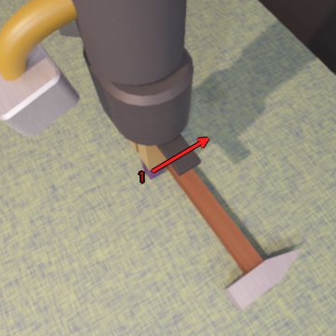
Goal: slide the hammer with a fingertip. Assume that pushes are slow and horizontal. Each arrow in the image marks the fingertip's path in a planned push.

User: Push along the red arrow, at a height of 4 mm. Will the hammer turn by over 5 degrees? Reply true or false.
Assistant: true
